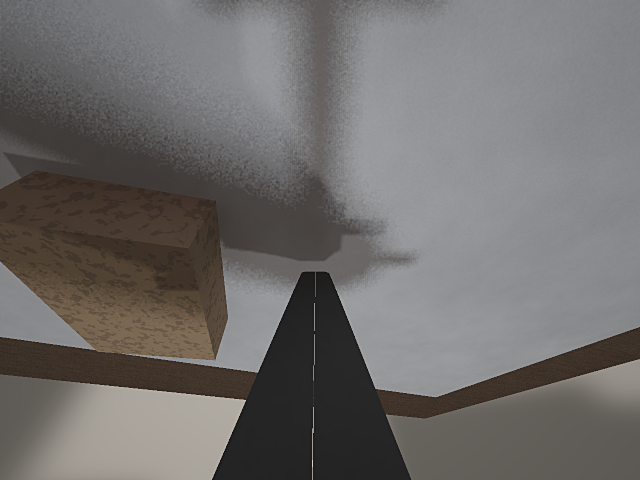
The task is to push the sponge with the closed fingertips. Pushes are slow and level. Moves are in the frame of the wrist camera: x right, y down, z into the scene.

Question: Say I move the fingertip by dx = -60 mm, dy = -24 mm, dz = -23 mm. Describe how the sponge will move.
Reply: It slides, and turns counterclockwise by about 20° (seen from above).

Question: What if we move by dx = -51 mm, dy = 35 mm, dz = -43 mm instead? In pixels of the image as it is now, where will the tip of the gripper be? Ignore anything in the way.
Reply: (158, 401)

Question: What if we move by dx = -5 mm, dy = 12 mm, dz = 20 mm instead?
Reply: (307, 291)
